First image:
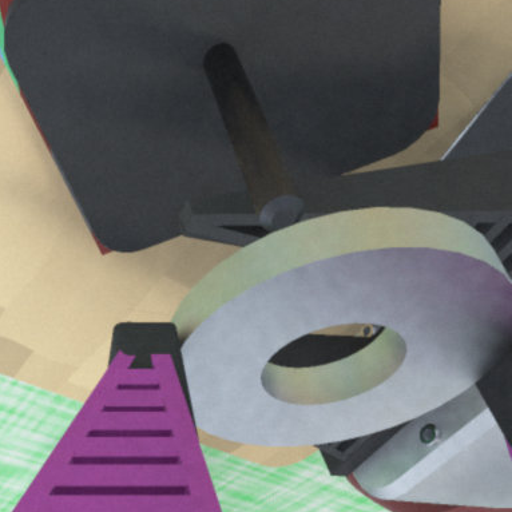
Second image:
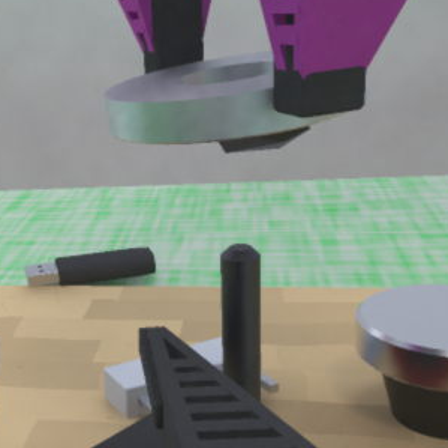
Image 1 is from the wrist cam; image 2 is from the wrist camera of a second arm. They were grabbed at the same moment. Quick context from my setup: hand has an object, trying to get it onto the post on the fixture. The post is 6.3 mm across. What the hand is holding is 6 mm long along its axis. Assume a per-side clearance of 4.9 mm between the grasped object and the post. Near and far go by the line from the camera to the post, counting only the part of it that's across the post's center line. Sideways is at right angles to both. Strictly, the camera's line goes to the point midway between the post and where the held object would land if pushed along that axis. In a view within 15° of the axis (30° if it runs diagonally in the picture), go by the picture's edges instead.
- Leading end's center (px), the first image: (319, 329)
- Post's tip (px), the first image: (284, 219)
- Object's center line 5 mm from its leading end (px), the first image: (329, 361)
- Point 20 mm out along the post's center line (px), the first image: (323, 316)
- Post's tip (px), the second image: (240, 247)
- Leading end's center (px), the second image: (232, 112)
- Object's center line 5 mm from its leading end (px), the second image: (229, 79)
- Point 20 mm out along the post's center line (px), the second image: (238, 123)
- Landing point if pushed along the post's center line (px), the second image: (234, 246)
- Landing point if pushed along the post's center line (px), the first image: (277, 222)
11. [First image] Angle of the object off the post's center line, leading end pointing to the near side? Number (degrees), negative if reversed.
3.4
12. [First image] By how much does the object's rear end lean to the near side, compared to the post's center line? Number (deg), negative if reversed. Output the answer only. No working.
-3.4
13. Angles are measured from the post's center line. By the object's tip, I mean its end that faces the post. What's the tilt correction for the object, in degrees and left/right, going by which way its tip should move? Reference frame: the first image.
3.0° left
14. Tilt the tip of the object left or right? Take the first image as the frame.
Left
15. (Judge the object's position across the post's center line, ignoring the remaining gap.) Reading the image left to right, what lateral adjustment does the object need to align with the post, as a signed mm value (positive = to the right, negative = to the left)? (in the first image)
+0.9 mm
